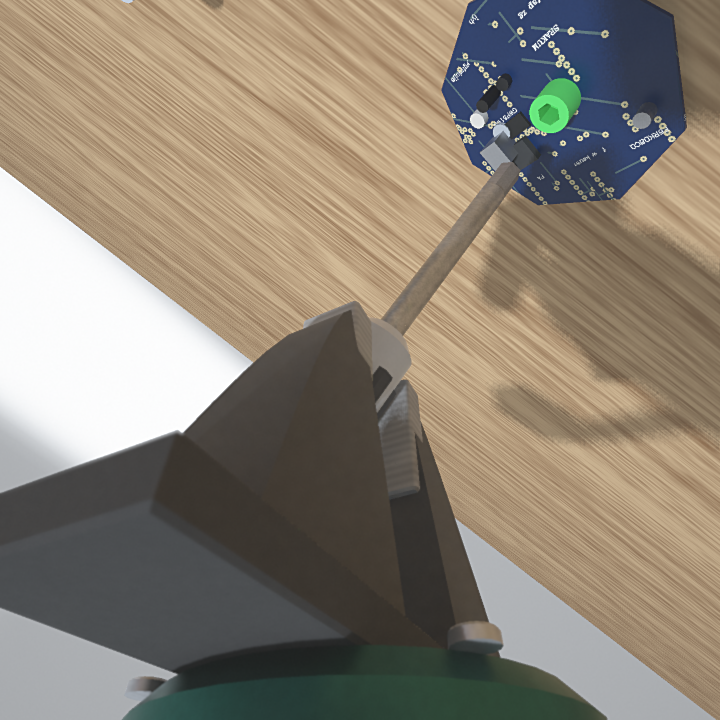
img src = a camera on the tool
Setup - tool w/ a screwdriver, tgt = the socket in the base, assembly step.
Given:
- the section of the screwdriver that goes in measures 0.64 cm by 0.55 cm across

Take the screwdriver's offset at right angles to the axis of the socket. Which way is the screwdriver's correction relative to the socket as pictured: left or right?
Left
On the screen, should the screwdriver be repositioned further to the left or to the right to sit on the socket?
It should be repositioned further to the left.
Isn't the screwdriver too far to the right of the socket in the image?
Yes
